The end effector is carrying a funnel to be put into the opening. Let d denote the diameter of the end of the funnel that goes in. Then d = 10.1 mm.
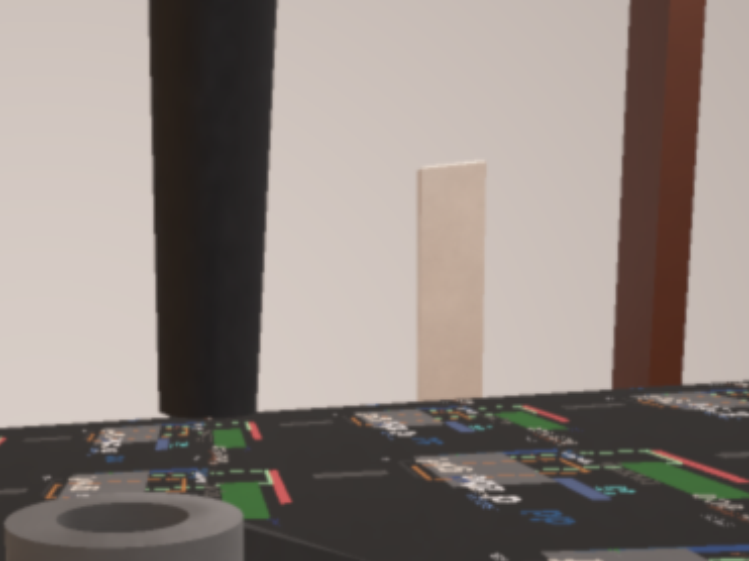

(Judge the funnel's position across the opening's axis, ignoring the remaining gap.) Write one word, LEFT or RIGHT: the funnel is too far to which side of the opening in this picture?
RIGHT
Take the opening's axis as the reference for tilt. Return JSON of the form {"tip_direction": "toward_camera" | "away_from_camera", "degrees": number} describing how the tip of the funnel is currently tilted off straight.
{"tip_direction": "away_from_camera", "degrees": 3}
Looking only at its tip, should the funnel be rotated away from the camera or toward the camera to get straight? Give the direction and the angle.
Toward the camera, 3°
